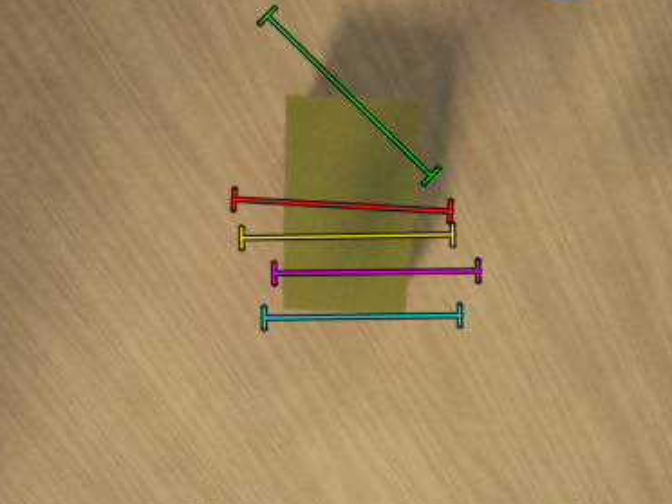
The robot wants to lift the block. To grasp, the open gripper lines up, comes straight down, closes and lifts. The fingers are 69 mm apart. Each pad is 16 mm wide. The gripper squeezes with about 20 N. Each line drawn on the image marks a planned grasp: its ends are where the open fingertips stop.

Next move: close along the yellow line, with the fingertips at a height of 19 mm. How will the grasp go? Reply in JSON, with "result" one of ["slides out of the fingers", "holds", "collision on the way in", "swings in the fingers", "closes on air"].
{"result": "holds"}
